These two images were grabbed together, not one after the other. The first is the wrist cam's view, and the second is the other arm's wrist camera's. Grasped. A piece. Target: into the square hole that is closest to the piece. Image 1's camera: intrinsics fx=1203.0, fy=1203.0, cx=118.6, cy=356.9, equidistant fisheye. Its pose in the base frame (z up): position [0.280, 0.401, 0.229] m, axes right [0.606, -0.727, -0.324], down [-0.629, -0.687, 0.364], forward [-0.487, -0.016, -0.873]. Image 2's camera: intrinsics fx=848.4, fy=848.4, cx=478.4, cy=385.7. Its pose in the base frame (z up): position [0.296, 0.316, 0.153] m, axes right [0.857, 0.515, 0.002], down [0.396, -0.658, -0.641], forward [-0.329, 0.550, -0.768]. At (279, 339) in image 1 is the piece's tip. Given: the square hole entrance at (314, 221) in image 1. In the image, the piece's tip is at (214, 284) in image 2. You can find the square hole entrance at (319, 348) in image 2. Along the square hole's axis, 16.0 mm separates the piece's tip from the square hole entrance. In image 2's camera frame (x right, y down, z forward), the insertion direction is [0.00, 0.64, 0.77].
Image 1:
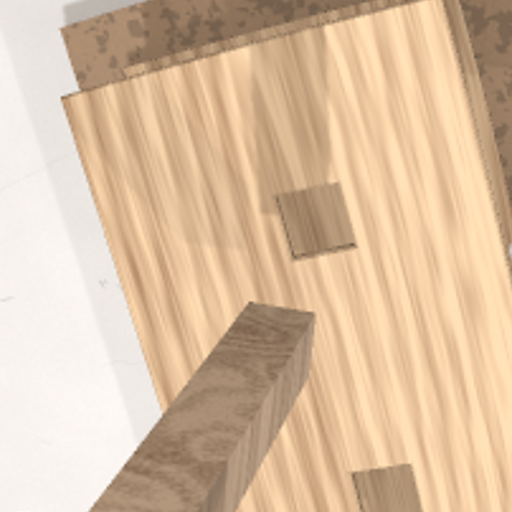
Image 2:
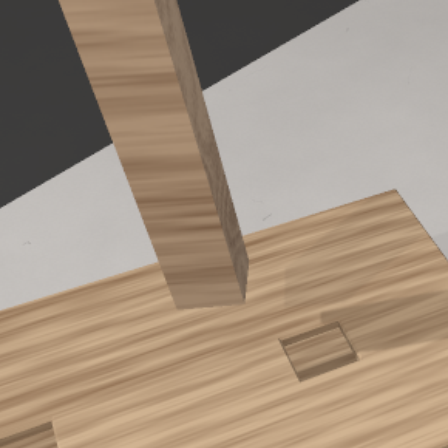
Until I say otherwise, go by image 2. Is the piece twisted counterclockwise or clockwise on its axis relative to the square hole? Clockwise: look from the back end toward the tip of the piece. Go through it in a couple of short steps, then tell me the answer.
Across its tip, its midline runs from (181, 287) to (247, 282)
Matched to the square hole, that would run from (181, 295) to (245, 274)
So it's rolled about 21° clockwise
=> clockwise
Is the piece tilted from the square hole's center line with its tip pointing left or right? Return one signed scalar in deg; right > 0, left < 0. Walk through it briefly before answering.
Tip at (214, 284)
30 mm back along its center line: (161, 123)
If it were straight, that would be at (162, 125)
The difference has a component of 0.7 px left
At about 7.53 px/mm, that's 0.7 / 7.53 = 0.1 mm
Its back end leans asin(0.1 / 30) = 0° that way
=> 0
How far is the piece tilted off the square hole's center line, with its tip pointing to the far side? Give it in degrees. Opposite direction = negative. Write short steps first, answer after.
Tip at (214, 284)
30 mm back along its center line: (161, 123)
If it were straight, that would be at (162, 125)
The difference has a component of 2.7 px to the far side
At about 3.97 px/mm, that's 2.7 / 3.97 = 0.7 mm
Its back end leans asin(0.7 / 30) = 1° that way, so its tip points to the near side
=> -1
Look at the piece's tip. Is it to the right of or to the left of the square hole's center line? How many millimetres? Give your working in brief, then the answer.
Tip at (214, 284), square hole at (319, 348)
Gap along the axis ≈ 16.0 mm
Pushed straight in, it lands at (235, 349)
Its miss has a component of 82.1 px left
Scale that way ≈ 5.69 px/mm
Offset = 82.1 / 5.69 = 14.4 mm
=> 14.4 mm left
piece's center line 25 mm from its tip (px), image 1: (238, 403)
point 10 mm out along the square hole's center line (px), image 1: (303, 238)
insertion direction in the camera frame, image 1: [0.32, -0.36, 0.87]
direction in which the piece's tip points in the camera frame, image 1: [0.34, -0.37, 0.86]
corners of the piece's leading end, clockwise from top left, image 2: (184, 266), (249, 261), (244, 304), (177, 309)
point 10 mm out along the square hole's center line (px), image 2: (311, 308)
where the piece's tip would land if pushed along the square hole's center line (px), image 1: (298, 305)
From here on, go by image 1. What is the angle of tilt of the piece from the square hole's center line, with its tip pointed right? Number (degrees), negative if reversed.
1
